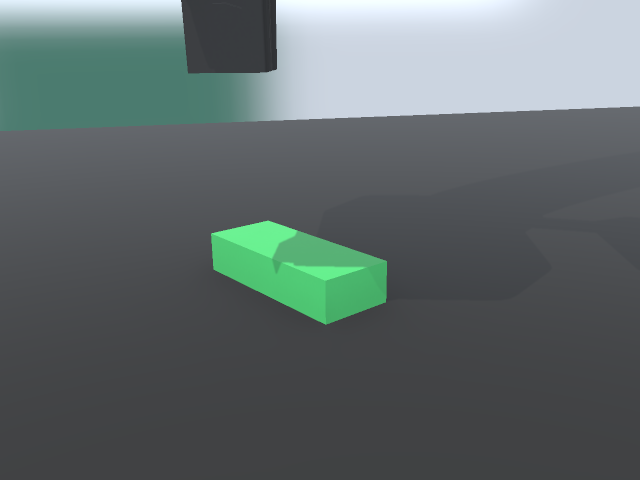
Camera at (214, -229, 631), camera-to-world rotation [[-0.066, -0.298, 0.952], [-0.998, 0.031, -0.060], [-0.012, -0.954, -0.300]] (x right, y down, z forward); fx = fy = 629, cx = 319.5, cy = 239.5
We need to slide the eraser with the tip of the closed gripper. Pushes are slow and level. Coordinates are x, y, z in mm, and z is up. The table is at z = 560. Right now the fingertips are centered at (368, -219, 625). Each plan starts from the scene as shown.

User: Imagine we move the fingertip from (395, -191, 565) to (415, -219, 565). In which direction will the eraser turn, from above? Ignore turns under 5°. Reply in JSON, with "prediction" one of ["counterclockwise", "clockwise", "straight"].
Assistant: {"prediction": "clockwise"}

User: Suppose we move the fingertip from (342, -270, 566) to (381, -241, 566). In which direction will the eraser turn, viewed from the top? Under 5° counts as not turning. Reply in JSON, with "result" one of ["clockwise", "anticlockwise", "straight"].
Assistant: {"result": "straight"}
